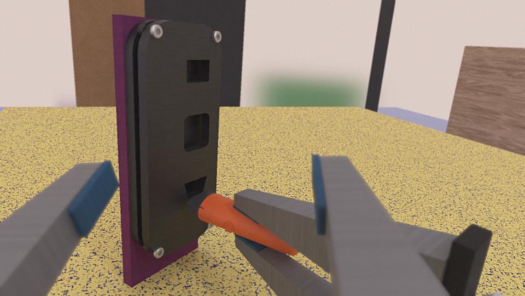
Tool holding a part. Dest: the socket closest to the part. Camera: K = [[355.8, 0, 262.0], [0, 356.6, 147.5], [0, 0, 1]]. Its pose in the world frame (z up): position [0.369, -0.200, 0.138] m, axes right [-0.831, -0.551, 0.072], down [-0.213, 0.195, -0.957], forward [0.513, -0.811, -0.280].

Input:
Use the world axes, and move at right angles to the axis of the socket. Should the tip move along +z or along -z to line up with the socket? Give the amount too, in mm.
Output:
6.4 mm +z
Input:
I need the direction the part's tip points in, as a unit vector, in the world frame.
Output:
[1.00, 0.04, 0.00]
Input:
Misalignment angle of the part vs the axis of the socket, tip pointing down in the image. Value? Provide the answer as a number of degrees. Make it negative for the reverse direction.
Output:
1
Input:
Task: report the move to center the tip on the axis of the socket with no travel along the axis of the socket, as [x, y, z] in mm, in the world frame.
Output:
[0.0, -4.0, 6.4]
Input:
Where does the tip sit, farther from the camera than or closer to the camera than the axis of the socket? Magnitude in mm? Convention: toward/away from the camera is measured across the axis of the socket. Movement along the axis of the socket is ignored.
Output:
0.1 mm closer
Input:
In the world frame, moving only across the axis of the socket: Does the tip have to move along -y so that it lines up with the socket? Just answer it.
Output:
yes
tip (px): x=196, y=202
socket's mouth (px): x=195, y=187
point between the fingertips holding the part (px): x=239, y=216
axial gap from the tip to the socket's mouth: 4.6 mm
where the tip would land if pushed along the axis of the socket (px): x=190, y=199
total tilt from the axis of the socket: 2°
